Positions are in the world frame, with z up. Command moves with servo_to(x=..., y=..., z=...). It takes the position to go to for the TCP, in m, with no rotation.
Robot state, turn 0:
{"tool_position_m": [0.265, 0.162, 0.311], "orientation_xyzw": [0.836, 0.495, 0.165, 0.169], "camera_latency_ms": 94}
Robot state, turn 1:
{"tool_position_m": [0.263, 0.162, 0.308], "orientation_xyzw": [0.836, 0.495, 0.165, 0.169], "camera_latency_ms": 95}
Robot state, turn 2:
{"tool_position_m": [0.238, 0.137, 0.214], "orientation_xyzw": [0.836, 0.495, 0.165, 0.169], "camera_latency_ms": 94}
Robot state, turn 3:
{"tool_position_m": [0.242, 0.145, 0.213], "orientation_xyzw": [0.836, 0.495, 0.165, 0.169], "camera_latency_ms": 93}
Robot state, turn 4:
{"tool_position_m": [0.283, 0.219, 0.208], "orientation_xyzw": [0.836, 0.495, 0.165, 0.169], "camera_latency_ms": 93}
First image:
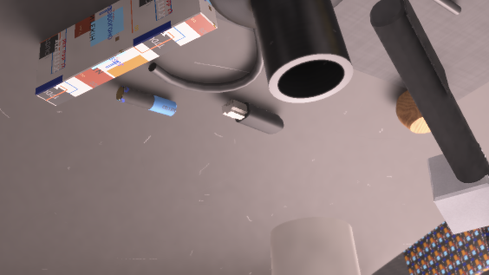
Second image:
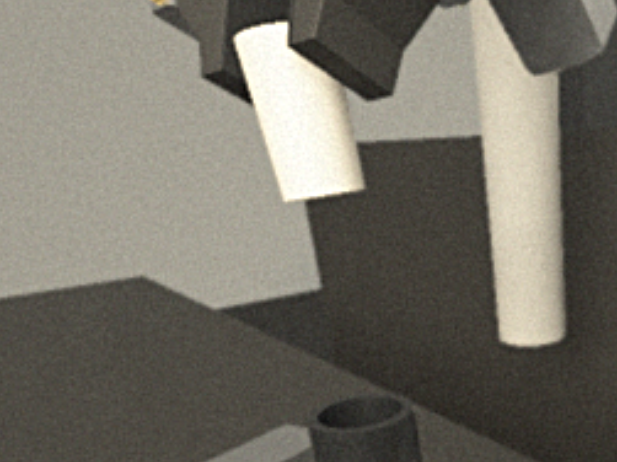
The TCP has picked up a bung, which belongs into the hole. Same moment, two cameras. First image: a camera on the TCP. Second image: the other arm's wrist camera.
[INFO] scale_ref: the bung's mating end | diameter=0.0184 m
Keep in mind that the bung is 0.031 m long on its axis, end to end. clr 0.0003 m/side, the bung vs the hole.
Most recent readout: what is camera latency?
93 ms
